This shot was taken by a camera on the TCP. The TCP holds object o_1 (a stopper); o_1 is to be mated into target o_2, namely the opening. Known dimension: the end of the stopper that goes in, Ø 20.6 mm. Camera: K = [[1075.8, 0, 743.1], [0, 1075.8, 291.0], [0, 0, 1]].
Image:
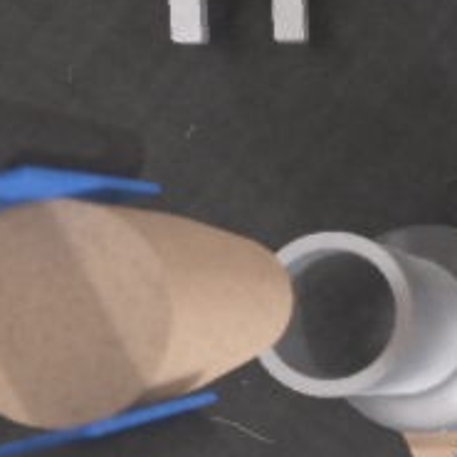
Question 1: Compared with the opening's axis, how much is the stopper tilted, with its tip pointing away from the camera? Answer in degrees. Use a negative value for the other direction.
3
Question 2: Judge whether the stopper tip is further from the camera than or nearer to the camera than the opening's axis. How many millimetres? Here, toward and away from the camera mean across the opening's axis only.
further, 0.2 mm
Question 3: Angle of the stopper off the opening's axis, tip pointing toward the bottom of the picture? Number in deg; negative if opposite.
-6
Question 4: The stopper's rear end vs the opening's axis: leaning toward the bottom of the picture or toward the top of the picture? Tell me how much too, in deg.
down, 6°
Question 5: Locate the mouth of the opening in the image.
(330, 313)
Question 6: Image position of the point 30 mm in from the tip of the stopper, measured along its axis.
(93, 310)
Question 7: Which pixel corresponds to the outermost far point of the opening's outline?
(264, 304)
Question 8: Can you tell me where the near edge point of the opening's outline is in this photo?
(395, 323)
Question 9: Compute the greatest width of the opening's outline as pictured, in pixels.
135 px
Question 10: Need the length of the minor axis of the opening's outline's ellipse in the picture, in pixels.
130 px
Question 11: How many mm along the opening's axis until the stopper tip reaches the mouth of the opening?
33.0 mm
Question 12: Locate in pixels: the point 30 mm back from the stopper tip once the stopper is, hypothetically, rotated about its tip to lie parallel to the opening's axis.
(84, 277)
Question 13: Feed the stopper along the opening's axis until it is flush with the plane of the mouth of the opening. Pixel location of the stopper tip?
(328, 313)
